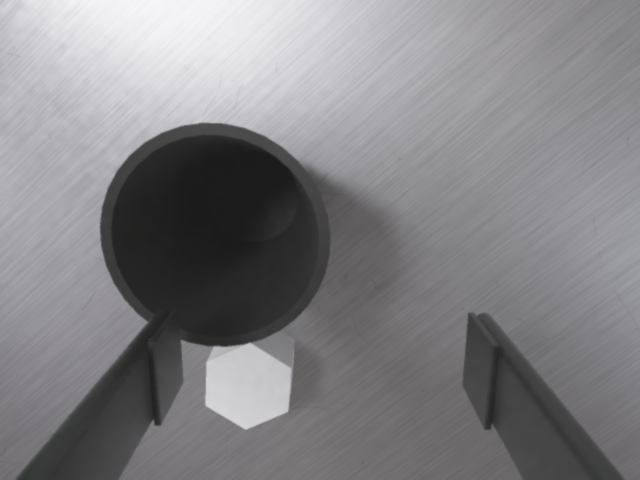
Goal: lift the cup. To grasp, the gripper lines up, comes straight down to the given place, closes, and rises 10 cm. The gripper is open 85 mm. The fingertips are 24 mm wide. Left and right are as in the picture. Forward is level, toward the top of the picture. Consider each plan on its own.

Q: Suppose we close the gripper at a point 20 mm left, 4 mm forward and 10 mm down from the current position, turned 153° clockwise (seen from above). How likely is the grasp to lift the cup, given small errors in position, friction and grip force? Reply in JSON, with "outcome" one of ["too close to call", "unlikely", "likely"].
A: {"outcome": "too close to call"}

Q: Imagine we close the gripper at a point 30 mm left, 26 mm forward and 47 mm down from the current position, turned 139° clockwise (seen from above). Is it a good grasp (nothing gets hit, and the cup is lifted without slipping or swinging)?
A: Yes.

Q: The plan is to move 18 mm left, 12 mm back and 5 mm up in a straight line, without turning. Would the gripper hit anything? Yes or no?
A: No
